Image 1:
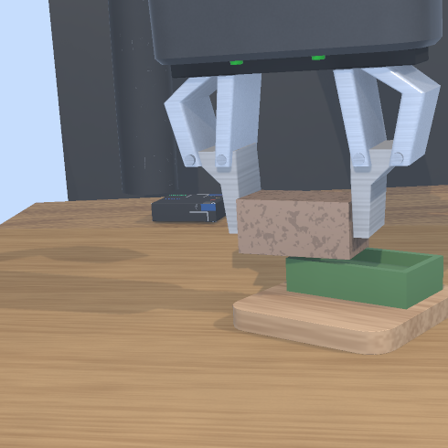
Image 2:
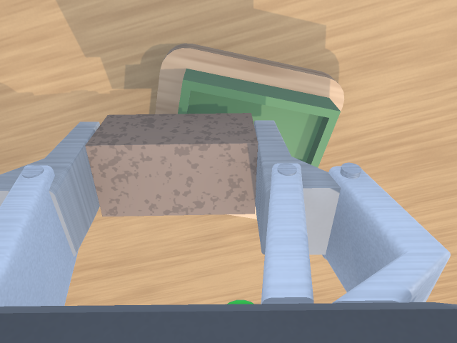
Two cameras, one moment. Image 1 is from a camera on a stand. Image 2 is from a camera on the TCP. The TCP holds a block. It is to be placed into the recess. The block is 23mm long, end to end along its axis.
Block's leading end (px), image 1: (304, 249)
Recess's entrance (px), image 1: (363, 256)
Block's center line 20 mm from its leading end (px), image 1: (302, 203)
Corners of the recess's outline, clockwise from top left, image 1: (295, 257), (329, 245), (433, 256), (402, 270)
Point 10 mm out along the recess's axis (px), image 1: (363, 233)
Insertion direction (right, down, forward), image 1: [0.04, 0.97, 0.23]
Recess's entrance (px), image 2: (252, 138)
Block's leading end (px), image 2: (182, 147)
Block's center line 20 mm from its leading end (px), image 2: (176, 176)
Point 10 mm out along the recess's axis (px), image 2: (254, 151)
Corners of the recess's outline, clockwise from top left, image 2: (190, 90), (329, 117), (305, 179), (179, 157)
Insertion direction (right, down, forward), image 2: [-0.02, -0.51, 0.86]
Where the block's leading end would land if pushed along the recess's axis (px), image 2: (182, 144)
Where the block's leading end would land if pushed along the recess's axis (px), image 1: (304, 254)
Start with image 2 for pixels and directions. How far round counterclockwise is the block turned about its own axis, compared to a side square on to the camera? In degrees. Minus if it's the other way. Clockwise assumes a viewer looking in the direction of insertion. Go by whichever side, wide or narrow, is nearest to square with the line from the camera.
14
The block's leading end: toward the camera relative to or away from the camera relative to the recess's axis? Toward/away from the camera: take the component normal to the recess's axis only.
Away
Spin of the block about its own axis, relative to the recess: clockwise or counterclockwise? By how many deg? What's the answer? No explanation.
Counterclockwise, 12°
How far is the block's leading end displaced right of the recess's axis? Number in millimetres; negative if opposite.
-25
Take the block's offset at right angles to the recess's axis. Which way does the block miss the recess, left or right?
left
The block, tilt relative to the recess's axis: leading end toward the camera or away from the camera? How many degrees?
0°
